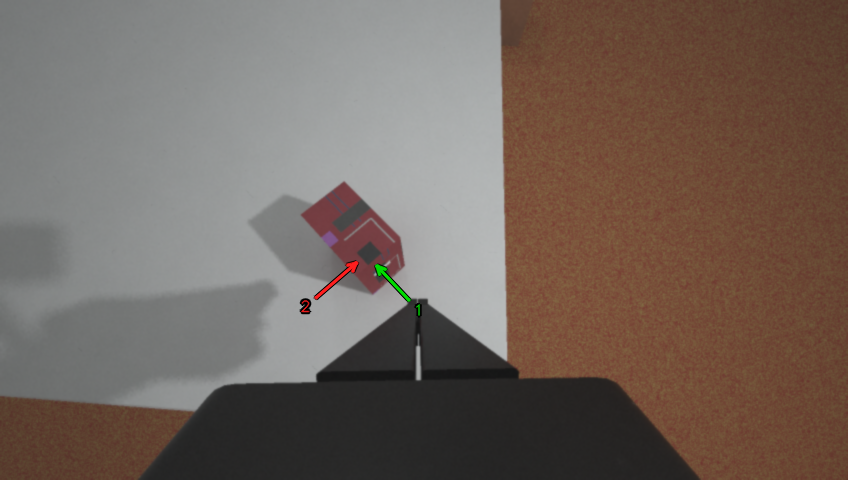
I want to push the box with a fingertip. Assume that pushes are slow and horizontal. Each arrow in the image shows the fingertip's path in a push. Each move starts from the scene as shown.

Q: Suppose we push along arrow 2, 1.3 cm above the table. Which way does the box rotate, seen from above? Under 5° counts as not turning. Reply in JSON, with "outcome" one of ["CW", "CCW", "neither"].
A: {"outcome": "neither"}

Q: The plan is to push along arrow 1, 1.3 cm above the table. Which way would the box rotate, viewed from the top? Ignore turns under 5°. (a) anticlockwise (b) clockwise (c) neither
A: c
